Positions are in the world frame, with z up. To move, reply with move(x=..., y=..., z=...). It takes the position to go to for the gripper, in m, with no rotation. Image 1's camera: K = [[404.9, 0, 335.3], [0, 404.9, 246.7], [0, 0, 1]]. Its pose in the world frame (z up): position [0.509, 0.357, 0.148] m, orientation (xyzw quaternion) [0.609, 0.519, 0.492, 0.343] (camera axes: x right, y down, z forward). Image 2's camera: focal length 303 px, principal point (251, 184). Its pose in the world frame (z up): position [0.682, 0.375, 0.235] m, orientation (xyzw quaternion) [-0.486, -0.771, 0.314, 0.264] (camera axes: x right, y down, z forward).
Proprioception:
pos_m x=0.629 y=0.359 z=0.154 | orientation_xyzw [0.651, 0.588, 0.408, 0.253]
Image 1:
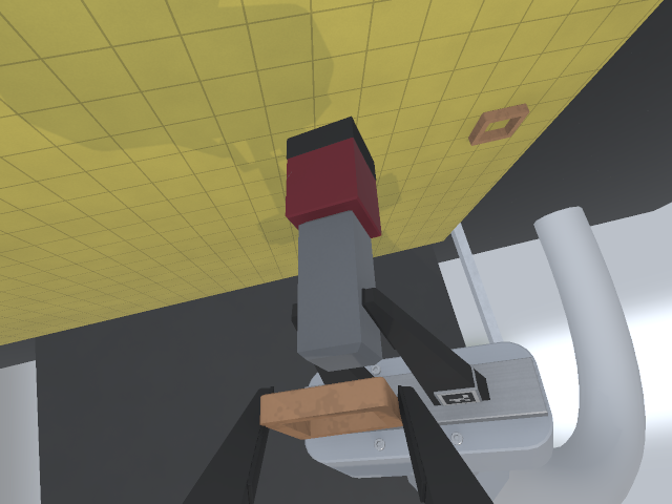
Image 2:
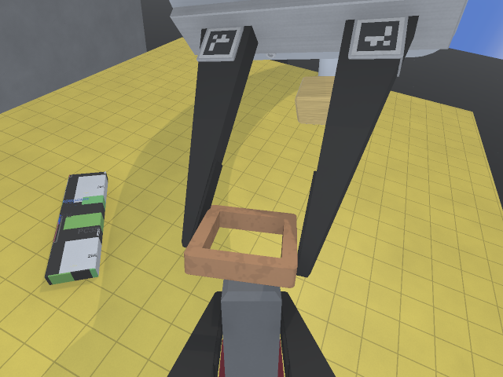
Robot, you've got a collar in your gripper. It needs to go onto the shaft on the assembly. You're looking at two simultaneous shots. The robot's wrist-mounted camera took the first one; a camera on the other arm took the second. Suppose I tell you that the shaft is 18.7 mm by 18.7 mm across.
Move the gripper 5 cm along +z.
move(x=0.629, y=0.359, z=0.204)

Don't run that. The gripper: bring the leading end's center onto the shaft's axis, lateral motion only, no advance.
move(x=0.629, y=0.361, z=0.154)
